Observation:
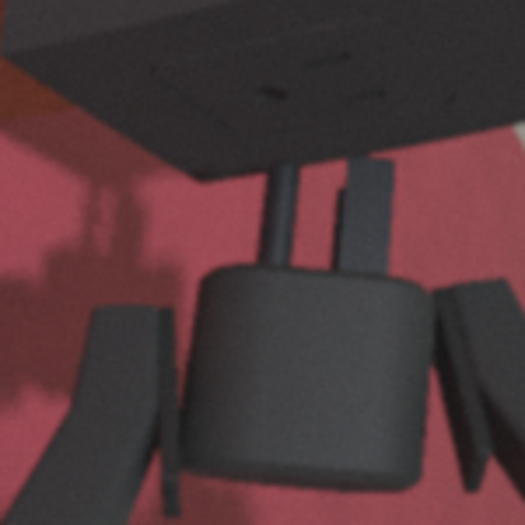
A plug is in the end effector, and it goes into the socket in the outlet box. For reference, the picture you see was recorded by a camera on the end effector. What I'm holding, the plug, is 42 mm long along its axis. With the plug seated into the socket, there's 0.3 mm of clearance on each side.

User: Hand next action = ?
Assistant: Swing the plug's rear end 6° to the right, pivoting on its leading end. Twist it 29° anticlockwise, as seen from its rear end. Shift the plug 2.4 mm to the left and 8.5 mm nearer to the camera. Then push it straight in.
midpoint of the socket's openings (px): (307, 87)
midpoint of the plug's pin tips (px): (327, 171)
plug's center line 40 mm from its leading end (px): (296, 465)
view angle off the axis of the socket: 66°
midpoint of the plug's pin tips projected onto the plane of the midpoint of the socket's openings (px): (326, 112)
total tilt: 6°
